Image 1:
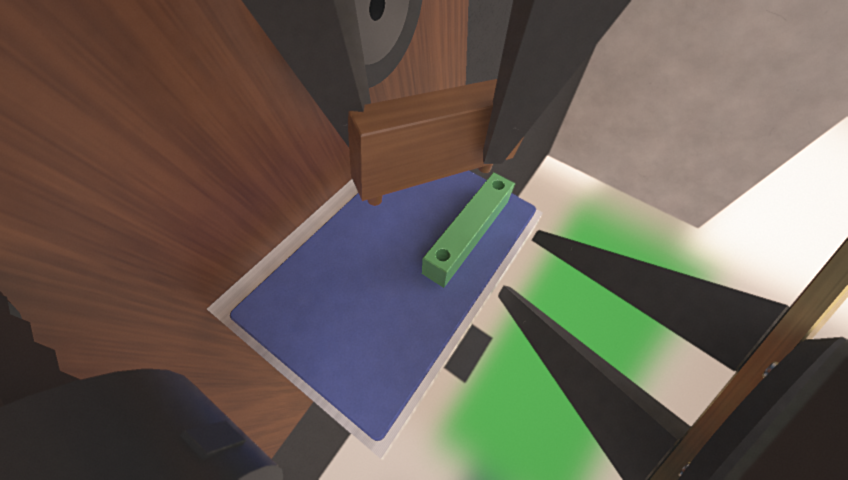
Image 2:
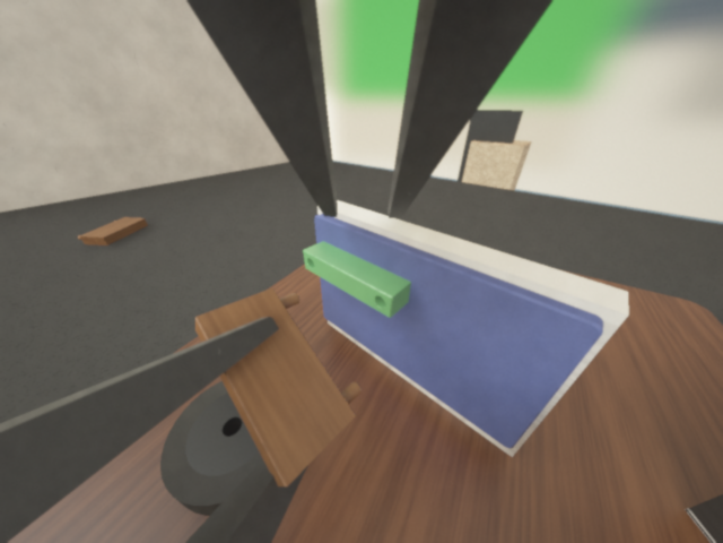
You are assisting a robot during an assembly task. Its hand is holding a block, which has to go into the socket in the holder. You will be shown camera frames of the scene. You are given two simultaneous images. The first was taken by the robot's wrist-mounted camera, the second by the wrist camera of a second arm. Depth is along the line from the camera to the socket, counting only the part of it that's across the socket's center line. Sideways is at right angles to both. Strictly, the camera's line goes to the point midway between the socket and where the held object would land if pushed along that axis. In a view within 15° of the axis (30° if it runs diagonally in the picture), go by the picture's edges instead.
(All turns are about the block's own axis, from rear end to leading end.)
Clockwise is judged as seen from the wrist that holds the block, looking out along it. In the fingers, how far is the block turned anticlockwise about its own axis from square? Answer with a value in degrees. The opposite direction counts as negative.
26
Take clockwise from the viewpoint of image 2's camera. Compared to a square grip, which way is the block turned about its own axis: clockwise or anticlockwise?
Anticlockwise
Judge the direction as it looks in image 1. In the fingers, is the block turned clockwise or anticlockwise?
Anticlockwise
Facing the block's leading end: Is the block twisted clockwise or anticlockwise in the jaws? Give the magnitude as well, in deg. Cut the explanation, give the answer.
Clockwise, 26°
